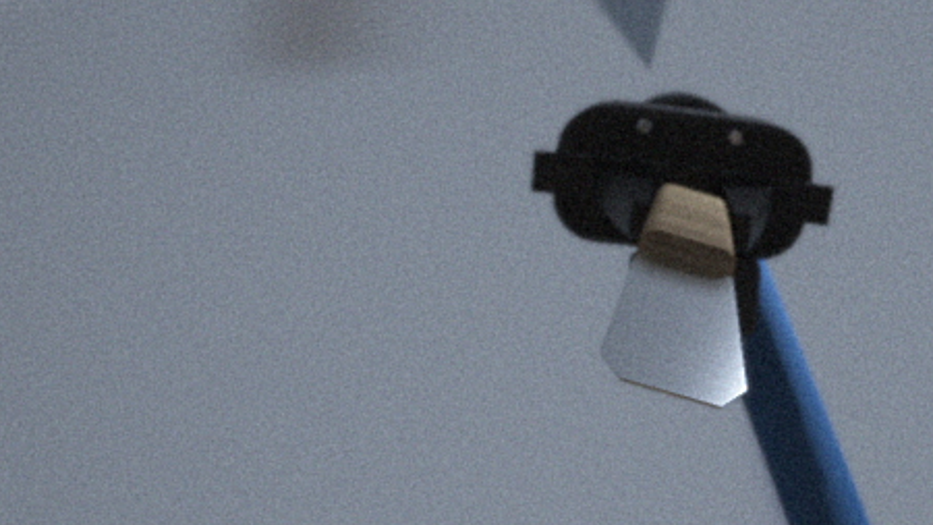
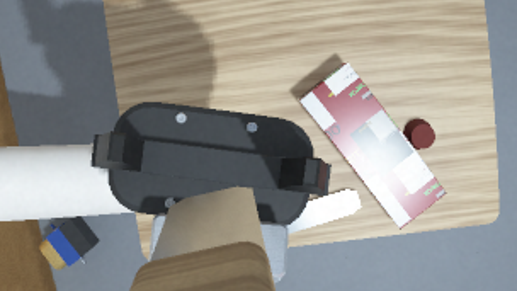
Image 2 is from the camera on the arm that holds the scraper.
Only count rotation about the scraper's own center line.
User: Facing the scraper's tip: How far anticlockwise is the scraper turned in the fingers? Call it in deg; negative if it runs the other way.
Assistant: -10
